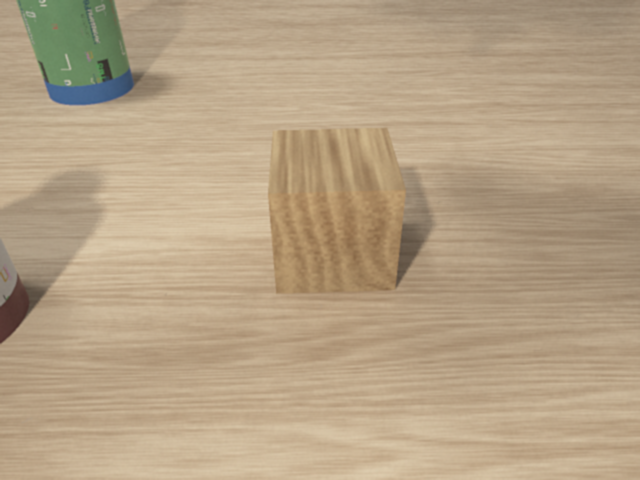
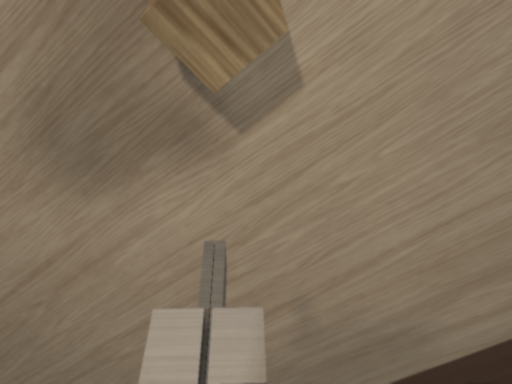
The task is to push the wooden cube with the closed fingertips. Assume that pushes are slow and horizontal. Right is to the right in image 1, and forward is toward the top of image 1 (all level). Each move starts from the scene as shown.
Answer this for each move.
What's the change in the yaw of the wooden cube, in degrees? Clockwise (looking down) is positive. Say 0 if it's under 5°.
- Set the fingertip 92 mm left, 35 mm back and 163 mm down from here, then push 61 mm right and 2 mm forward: 0
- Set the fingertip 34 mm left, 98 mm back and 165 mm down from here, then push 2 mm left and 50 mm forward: 31
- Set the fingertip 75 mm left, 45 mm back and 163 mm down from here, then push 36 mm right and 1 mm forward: -21
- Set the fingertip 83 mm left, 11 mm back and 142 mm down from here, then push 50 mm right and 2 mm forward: 23
